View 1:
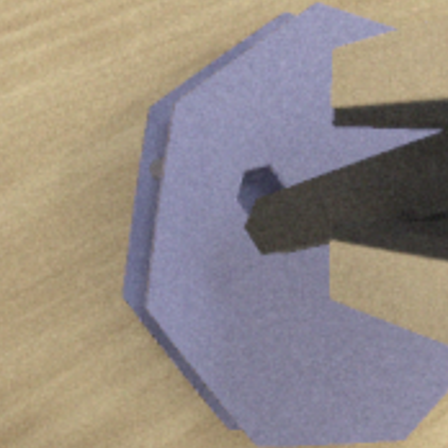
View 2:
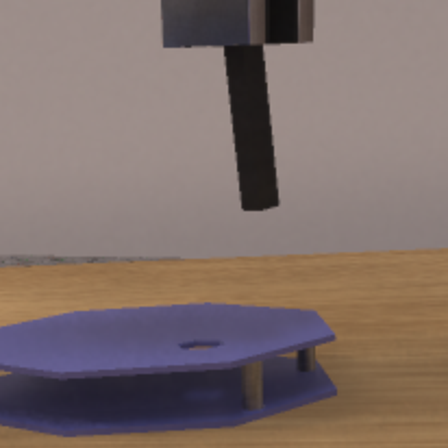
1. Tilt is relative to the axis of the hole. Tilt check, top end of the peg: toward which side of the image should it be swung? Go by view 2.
Right

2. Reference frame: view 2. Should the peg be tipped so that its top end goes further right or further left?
right

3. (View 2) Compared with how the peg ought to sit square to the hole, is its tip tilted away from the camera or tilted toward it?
Away from the camera

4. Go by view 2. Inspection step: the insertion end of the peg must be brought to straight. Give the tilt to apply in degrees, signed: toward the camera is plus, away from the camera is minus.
11°

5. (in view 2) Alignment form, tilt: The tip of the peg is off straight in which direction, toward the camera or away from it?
The tip is off straight by 11° away from the camera.

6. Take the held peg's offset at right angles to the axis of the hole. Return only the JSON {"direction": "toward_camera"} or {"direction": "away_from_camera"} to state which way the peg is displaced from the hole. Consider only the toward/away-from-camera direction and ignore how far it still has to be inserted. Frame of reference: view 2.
{"direction": "toward_camera"}

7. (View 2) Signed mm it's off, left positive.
-16 mm

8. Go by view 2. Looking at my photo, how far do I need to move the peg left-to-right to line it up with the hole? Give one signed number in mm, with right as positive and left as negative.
-16 mm

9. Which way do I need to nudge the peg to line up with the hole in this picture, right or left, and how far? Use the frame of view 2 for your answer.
Left, 16 mm
